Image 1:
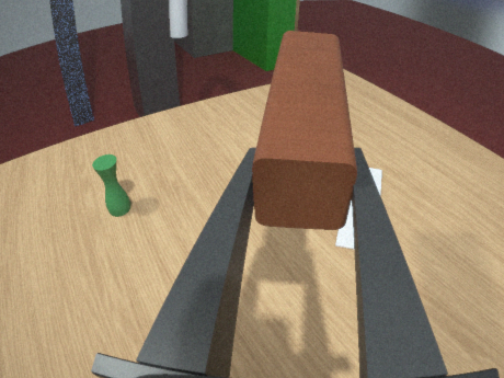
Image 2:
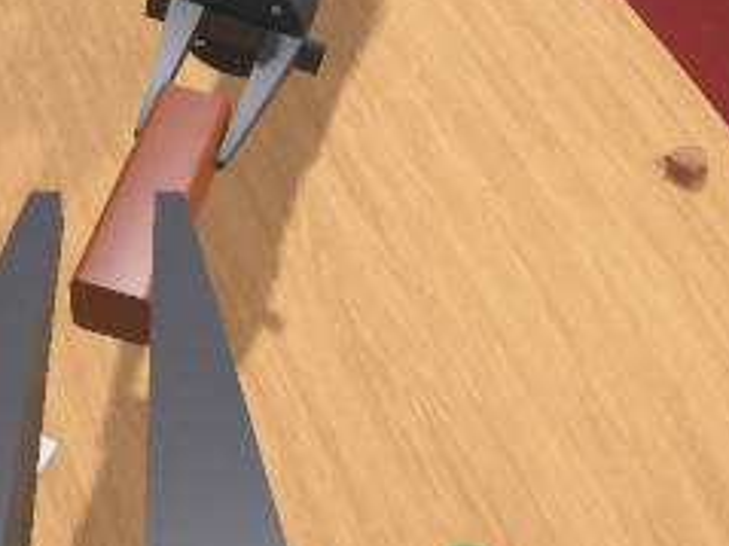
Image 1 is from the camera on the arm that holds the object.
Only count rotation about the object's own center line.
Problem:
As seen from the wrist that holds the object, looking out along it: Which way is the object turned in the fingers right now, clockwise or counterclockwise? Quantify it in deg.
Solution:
Clockwise, 6 deg

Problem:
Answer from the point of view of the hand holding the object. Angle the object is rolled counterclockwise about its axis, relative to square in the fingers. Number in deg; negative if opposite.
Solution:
-6

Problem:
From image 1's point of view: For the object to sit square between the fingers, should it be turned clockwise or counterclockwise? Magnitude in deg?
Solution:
Counterclockwise, 6 deg

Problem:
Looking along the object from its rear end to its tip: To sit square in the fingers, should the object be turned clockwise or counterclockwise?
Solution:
Counterclockwise
